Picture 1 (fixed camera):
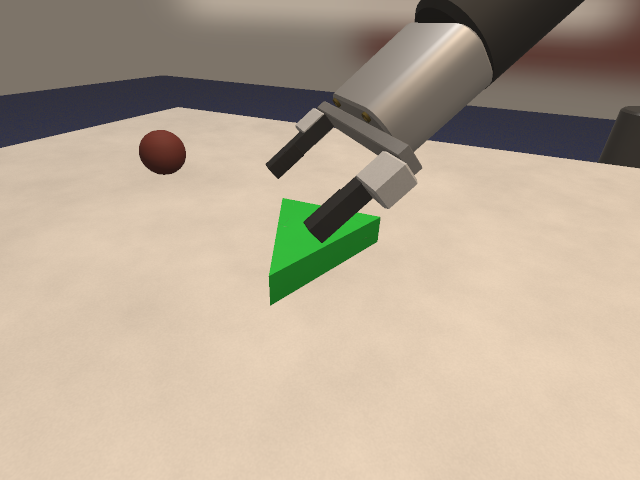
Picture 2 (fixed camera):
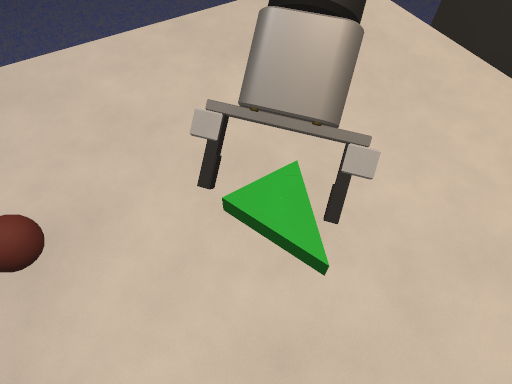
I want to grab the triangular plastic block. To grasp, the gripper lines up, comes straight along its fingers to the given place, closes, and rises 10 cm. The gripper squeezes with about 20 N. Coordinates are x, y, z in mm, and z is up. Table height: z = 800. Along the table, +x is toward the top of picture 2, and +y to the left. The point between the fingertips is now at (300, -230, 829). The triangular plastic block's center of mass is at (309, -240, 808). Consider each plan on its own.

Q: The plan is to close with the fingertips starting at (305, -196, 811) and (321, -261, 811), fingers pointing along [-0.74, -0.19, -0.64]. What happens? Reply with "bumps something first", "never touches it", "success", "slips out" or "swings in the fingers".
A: success

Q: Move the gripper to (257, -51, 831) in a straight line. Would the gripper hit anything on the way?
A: Yes
